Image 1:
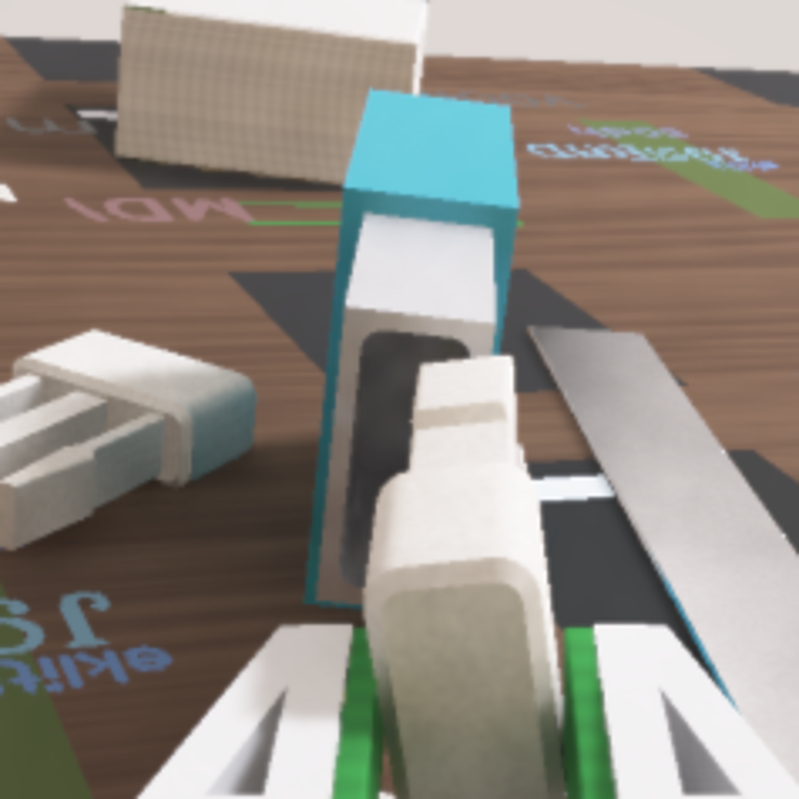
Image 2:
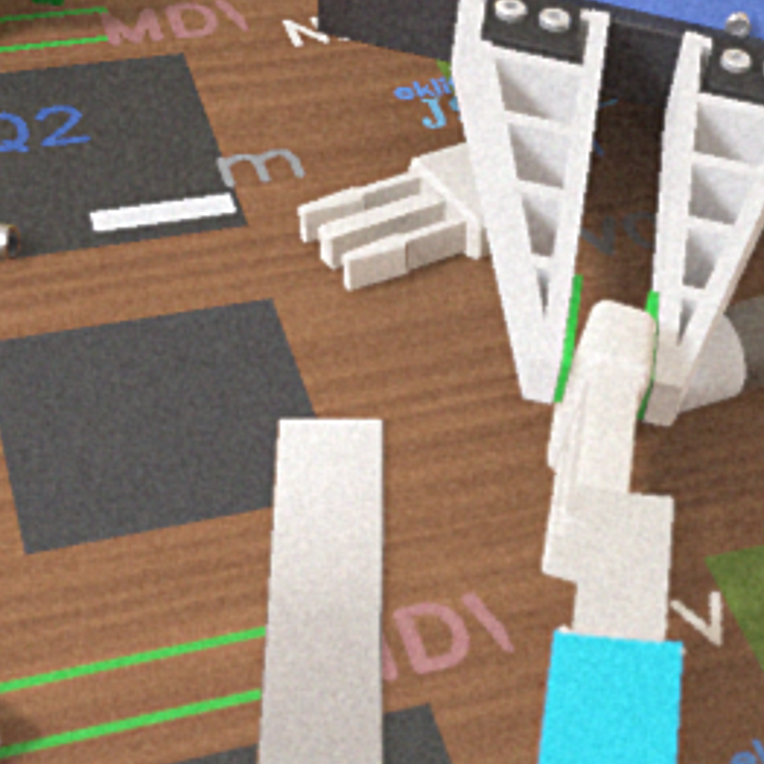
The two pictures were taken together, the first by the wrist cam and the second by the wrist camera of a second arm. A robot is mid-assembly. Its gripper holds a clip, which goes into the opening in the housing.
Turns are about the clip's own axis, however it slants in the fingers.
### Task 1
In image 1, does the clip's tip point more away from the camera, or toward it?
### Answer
away

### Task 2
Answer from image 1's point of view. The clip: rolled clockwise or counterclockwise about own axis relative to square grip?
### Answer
counterclockwise
